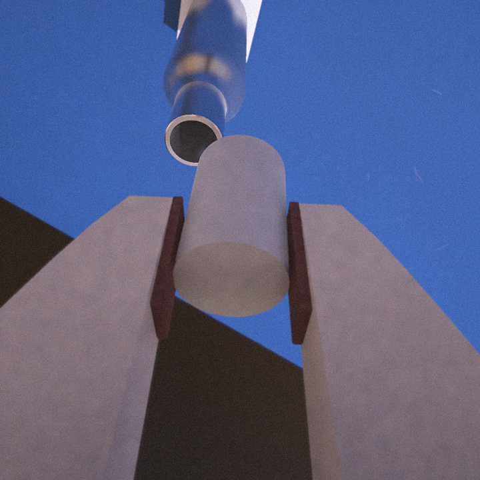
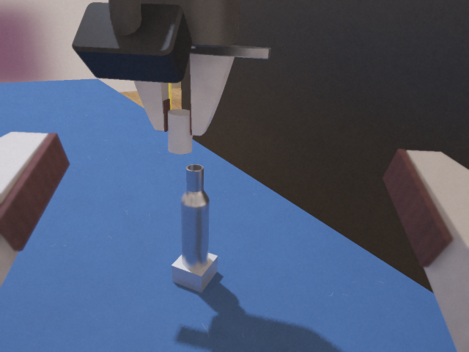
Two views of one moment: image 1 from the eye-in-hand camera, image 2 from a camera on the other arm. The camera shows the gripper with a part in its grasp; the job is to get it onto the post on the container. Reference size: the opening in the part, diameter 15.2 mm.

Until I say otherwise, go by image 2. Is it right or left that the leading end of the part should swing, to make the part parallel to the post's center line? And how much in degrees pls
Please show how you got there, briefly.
Leading end at (180, 150)
20 mm back along its center line: (180, 124)
If it were straight, that would be at (179, 124)
The difference has a component of 0.9 px right
At about 1.39 px/mm, that's 0.9 / 1.39 = 0.6 mm
Its rear end leans asin(0.6 / 20) = 2° that way, so its leading end points left
Final answer: right, 2 degrees
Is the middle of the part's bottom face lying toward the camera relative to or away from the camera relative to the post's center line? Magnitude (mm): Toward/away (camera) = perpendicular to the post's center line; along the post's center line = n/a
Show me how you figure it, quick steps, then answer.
Image 2: leading end at (180, 150), post at (194, 167)
Image 1: leading end at (241, 173), post at (193, 142)
Let g be the gap along the axis, d the offset away from image 2's camera, and s the offset to the right in image 2
s ≈ -11.0 mm
In image 2 it looks 13.2 mm out along the axis: 0.91 g + 0.41 d + 0.01 s = 13.2
In image 1 it looks 10.6 mm across the axis (right is positive): 0.54 d - 0.84 s = 10.6
Solving: g = 13.5 mm, d = 2.5 mm
Final answer: away, 2.5 mm
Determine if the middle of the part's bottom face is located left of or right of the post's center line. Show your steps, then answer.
Leading end at (180, 150), post at (194, 167)
Gap along the axis ≈ 13.3 mm
Pushed straight on, it lands at (180, 166)
Its miss has a component of 14.4 px left
Scale that way ≈ 1.31 px/mm
Offset = 14.4 / 1.31 = 11.0 mm
Final answer: left
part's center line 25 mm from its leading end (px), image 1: (232, 263)
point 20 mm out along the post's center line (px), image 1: (183, 196)
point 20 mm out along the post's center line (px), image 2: (194, 142)
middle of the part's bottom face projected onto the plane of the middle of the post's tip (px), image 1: (242, 139)
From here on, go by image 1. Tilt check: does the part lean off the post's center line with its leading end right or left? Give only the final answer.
right
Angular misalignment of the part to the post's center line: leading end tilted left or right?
right
